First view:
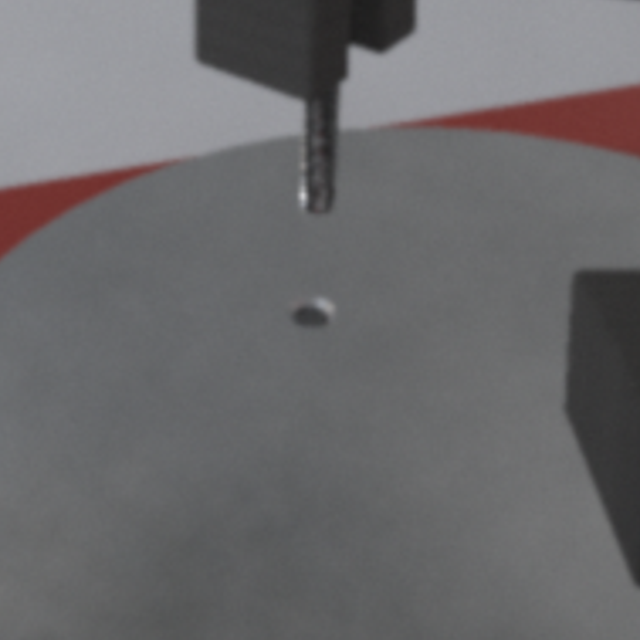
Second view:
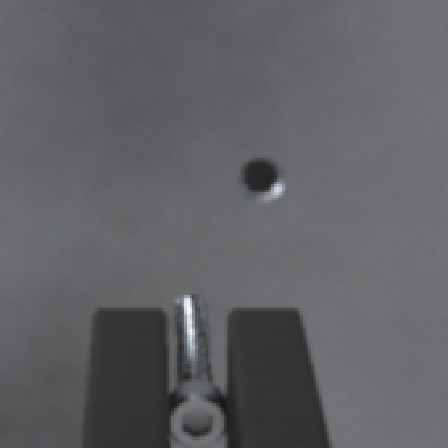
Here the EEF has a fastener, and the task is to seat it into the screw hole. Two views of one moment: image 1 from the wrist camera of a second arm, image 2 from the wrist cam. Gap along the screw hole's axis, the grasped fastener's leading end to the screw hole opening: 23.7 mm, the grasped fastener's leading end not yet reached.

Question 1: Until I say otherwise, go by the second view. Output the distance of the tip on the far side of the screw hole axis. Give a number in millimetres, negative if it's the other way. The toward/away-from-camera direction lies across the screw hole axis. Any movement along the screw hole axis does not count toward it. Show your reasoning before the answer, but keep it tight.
The second view: tip at (191, 308), screw hole at (261, 180)
The first view: tip at (317, 208), screw hole at (311, 311)
Let g be the gap along the axis, d the offset away from the second view's camera, and s the offset to the right in the second view
s ≈ -10.6 mm
In the second view it looks 13.1 mm out along the axis: 0.38 g + 0.92 d + 0.07 s = 13.1
In the first view it looks 11.6 mm out along the axis: 0.79 g - 0.26 d + 0.55 s = 11.6
Solving: g = 23.8 mm, d = 5.2 mm
=> 5.2

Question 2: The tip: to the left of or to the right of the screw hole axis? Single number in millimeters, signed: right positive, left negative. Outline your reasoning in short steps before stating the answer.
Tip at (191, 308), screw hole at (261, 180)
Gap along the axis ≈ 23.7 mm
Pushed straight in, it lands at (186, 226)
Its miss has a component of 80.2 px left
Scale that way ≈ 7.54 px/mm
Offset = 80.2 / 7.54 = 10.6 mm
=> -10.6
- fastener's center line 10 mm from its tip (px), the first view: (320, 133)
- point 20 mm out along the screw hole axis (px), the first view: (317, 179)
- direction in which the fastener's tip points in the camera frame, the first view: [-0.03, 0.92, 0.39]
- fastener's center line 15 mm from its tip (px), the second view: (194, 373)
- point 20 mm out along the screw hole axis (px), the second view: (273, 243)
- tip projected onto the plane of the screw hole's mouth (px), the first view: (308, 372)
